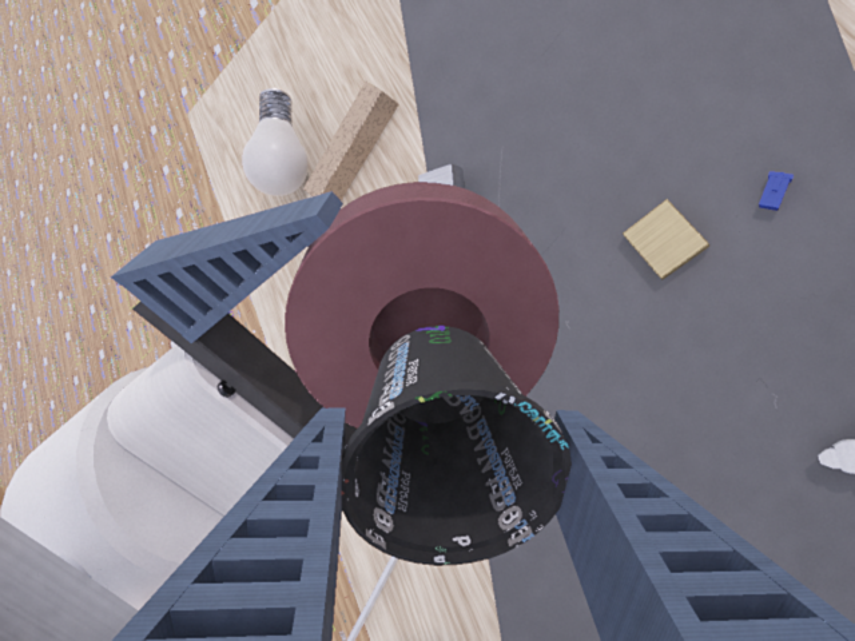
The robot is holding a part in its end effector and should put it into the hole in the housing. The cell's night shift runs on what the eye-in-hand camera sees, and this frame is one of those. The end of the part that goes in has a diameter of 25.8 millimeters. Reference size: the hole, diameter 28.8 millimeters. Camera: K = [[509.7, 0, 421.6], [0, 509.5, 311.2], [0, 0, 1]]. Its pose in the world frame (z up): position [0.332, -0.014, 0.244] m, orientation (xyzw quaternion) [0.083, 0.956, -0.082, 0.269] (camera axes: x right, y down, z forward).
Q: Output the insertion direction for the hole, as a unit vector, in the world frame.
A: [0.40, -0.62, -0.68]
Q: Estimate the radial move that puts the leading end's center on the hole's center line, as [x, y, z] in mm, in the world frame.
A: [-0.4, -2.2, 1.8]
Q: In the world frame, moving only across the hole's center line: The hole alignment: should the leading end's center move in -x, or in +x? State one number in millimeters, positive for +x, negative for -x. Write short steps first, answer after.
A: Move right ≈ -0.5 mm, along [-0.87, -0.01, -0.50]
Move away from the camera ≈ -2.8 mm, along [0.30, 0.79, -0.54]
x: -0.5 × -0.87 + -2.8 × 0.3 = -0.4 mm
So: -0.4
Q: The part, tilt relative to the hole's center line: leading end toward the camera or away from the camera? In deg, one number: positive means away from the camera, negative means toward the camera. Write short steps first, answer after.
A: Leading end at [436, 377]
30 mm back along its center line: [454, 477]
If it were straight, that would be at [450, 477]
The difference has a component of 0.5 px away from the camera
At about 4.44 px/mm, that's 0.5 / 4.44 = 0.1 mm
Its back end leans asin(0.1 / 30) = 0° that way
So: 0
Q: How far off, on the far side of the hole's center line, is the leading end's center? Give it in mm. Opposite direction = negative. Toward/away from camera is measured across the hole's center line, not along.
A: 2.8
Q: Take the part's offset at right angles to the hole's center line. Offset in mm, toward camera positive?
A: -2.8 mm
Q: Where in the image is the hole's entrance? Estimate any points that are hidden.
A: [429, 343]
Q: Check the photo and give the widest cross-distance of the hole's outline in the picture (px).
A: 121 px
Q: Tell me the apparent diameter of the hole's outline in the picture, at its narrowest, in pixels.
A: 104 px
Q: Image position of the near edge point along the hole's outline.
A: [422, 288]
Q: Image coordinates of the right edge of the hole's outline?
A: [489, 335]
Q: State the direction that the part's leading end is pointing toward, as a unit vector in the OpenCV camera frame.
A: [-0.07, -0.44, 0.89]
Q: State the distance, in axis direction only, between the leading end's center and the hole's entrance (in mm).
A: 10.6 mm
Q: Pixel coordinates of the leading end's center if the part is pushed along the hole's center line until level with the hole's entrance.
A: [433, 352]
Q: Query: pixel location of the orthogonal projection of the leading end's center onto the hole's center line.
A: [432, 367]
